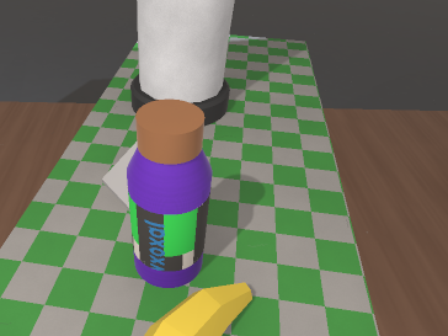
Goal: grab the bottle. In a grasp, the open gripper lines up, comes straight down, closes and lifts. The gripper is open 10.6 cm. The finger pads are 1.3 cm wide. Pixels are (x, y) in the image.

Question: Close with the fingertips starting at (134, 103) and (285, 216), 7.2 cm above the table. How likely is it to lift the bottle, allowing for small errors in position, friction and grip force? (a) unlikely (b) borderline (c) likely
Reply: b
